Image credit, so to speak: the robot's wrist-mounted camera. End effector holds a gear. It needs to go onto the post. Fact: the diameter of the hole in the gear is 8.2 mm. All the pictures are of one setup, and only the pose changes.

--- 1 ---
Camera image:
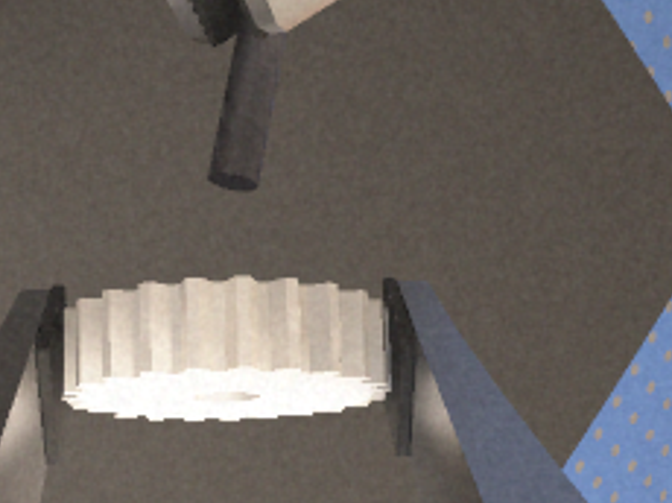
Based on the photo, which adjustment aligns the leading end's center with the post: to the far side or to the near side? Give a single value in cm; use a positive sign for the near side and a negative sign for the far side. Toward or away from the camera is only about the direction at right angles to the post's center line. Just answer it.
0.4
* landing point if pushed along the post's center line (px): (247, 195)
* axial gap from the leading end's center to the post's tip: 1.6 cm

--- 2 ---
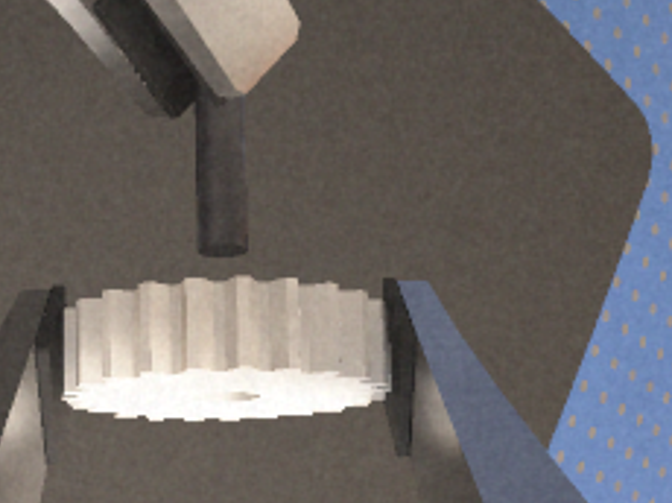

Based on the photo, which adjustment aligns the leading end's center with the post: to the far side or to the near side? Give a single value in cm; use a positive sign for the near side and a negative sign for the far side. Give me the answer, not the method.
0.0
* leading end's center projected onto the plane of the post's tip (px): (222, 251)
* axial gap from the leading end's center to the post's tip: 0.8 cm

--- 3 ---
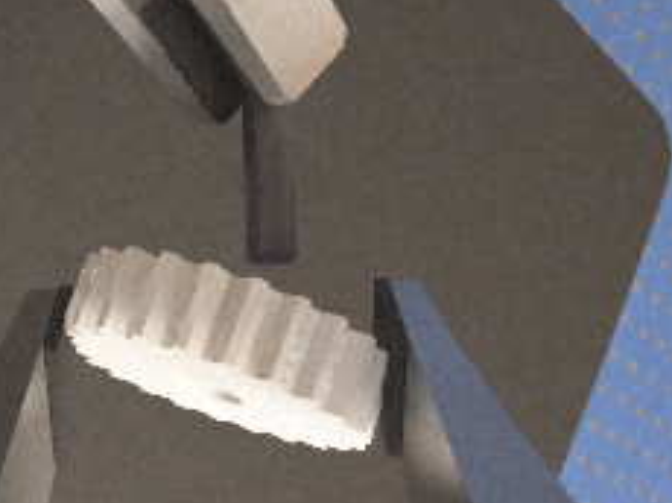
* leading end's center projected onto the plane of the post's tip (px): (238, 259)
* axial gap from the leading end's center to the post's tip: 0.7 cm

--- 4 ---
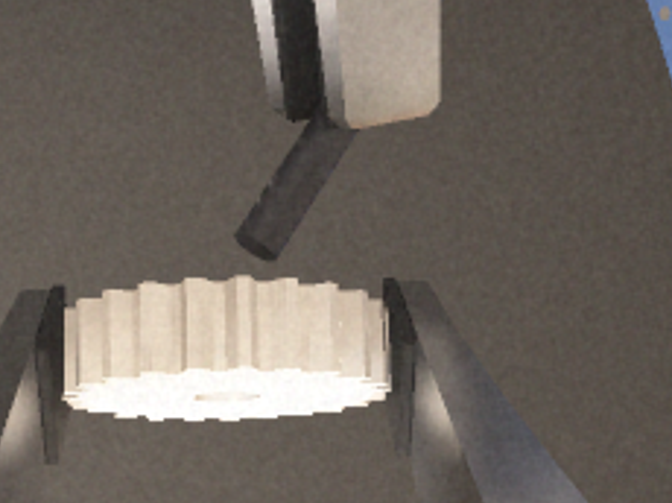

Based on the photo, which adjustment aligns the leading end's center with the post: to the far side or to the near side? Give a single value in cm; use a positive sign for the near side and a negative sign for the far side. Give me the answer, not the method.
-0.5
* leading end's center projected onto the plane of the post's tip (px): (270, 244)
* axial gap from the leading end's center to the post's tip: 1.1 cm
